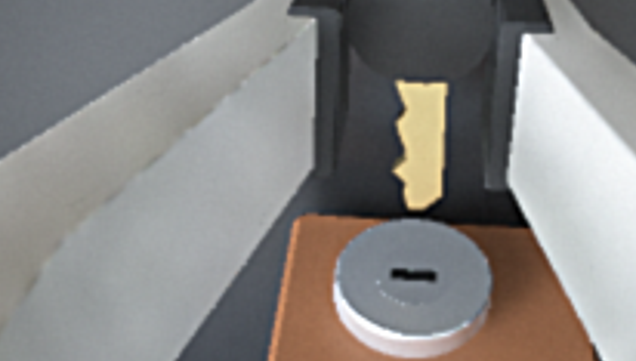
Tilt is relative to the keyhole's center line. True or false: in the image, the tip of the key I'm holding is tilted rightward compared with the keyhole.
True
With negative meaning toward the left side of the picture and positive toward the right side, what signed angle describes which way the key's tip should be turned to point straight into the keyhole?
-2°
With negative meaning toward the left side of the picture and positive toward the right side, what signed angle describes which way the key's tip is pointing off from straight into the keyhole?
+2°
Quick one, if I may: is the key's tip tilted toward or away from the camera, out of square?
Toward
